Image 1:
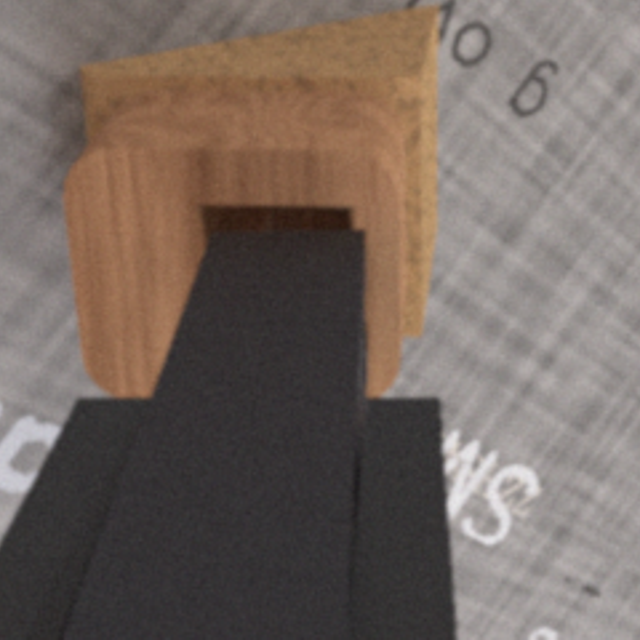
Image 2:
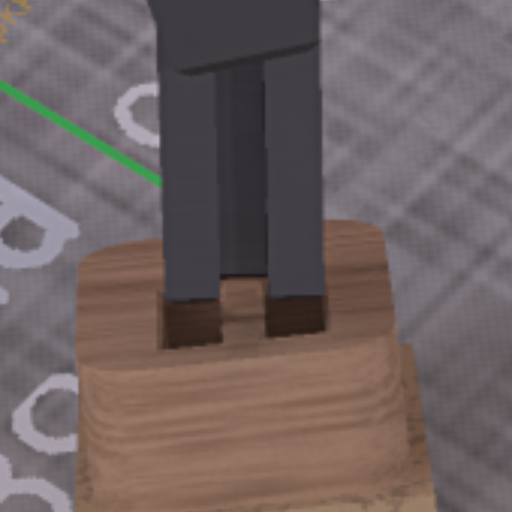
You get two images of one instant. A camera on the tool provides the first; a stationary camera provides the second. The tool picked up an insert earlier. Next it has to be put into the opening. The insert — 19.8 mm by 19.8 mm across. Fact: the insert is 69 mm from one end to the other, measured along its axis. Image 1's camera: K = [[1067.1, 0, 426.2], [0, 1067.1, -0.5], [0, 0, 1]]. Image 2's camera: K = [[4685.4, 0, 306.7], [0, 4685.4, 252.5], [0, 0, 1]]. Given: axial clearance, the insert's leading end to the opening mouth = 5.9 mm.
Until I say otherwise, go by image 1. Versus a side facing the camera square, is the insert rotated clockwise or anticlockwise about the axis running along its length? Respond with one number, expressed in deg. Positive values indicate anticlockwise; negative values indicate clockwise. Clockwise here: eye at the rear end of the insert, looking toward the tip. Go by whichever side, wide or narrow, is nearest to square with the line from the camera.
11
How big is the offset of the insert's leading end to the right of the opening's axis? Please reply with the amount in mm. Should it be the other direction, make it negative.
2.5
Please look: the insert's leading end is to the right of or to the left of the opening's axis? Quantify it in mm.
2.5 mm right
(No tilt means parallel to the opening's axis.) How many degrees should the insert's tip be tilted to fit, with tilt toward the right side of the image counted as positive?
2°
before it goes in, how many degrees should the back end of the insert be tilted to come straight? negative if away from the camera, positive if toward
-5°
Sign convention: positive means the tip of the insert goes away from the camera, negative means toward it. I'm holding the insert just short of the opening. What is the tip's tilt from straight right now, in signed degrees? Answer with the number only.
5
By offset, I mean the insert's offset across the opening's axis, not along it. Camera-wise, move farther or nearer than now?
Farther
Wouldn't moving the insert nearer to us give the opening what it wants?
No
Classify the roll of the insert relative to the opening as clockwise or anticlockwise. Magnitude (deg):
0°
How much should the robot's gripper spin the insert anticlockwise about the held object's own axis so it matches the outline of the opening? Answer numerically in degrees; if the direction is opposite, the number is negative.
0
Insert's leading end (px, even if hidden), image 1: (291, 296)
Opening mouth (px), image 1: (278, 276)
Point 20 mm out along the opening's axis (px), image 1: (252, 368)
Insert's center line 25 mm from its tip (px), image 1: (271, 410)
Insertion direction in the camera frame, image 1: [0.02, -0.30, 0.95]
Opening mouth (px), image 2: (242, 309)
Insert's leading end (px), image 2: (243, 272)
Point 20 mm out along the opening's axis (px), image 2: (224, 161)
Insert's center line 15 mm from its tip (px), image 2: (240, 162)
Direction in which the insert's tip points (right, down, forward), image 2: [0.02, 0.91, 0.41]
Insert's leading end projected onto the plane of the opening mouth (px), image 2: (248, 316)
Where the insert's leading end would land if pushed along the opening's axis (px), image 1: (298, 271)
